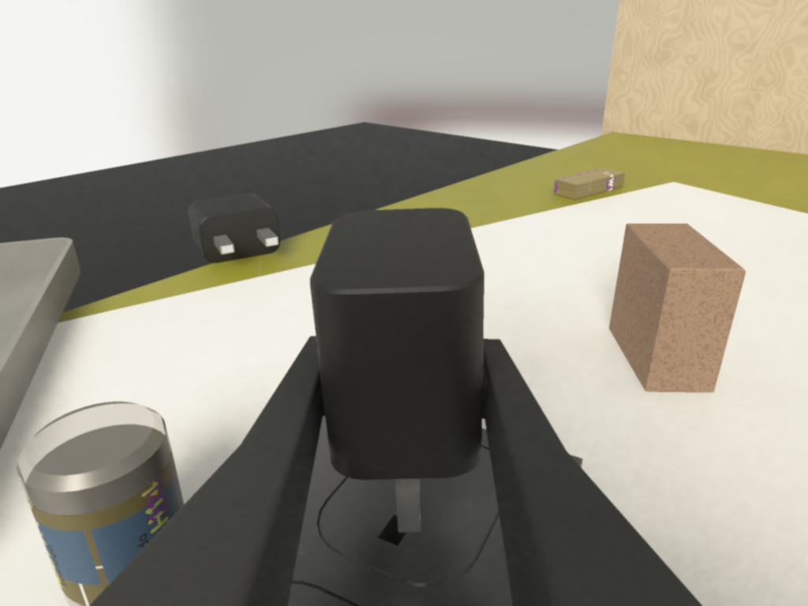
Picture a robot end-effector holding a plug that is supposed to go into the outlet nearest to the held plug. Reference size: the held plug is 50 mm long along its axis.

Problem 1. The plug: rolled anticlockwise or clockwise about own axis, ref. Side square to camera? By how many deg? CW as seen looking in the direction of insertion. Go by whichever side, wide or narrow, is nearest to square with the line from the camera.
2° clockwise
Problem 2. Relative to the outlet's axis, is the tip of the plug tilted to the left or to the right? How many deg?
2° right
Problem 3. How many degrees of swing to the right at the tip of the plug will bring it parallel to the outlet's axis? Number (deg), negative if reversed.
-2
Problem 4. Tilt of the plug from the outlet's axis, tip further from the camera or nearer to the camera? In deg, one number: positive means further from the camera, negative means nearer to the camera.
-1
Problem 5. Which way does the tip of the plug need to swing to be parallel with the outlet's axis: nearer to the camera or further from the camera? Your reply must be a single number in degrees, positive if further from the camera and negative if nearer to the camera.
+1
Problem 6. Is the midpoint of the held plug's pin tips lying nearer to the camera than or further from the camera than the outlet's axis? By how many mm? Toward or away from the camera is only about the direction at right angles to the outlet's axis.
5.8 mm nearer
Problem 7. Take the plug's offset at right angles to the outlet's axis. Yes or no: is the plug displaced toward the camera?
Yes
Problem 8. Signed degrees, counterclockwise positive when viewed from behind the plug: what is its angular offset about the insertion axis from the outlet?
+27
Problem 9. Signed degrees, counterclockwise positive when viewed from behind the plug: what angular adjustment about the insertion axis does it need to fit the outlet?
-27
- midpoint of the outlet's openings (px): (419, 494)
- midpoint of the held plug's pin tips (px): (409, 479)
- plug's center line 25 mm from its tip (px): (404, 372)
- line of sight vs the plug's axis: 49°
